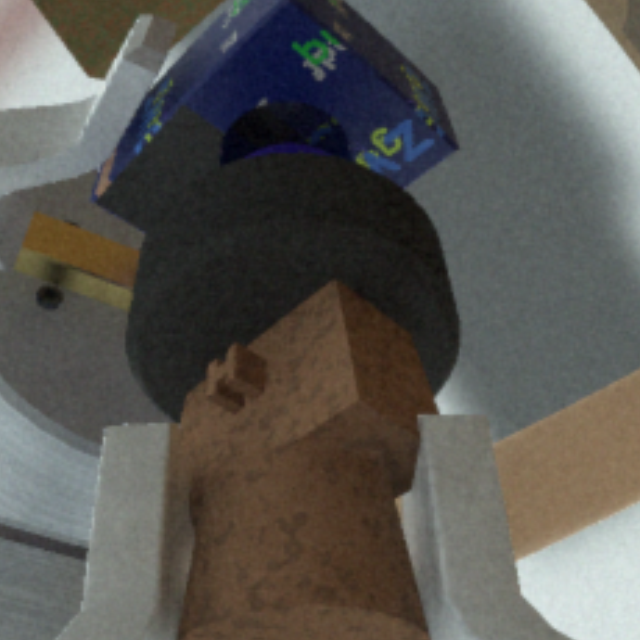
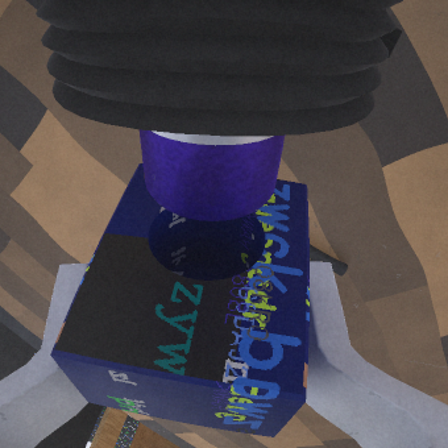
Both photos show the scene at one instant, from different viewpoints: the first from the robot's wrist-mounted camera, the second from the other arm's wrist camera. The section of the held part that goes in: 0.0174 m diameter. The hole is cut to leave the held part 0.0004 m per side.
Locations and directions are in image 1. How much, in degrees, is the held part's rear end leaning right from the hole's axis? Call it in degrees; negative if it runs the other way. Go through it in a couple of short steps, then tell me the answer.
Tip at (288, 198)
50 mm back along its center line: (299, 543)
If it were straight, that would be at (299, 543)
The difference has a component of 0.0 px left
At about 11.72 px/mm, that's 0.0 / 11.72 = 0.0 mm
Its rear end leans asin(0.0 / 50) = 0° that way
Final answer: 0
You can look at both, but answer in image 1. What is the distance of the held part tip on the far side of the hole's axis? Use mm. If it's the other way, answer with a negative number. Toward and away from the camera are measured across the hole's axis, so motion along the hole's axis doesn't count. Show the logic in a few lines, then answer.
Image 1: tip at (288, 198), hole at (285, 157)
Image 2: tip at (210, 180), hole at (207, 234)
Let g be the gap along the axis, d the offset away from image 1's camera, and s the offset to the right in image 1
s ≈ 0.3 mm
In image 1 it looks 5.2 mm out along the axis: 0.53 g + 0.85 d = 5.2
In image 2 it looks 7.4 mm out along the axis: 0.71 g - 0.57 d + 0.42 s = 7.4
Solving: g = 10.1 mm, d = -0.2 mm
Final answer: -0.2
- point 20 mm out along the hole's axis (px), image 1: (287, 245)
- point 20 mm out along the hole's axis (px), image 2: (211, 116)
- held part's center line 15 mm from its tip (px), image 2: (214, 76)
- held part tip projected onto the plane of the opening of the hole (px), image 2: (208, 232)
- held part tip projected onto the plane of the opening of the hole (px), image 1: (287, 157)
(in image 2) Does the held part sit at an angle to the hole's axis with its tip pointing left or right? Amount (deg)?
0°
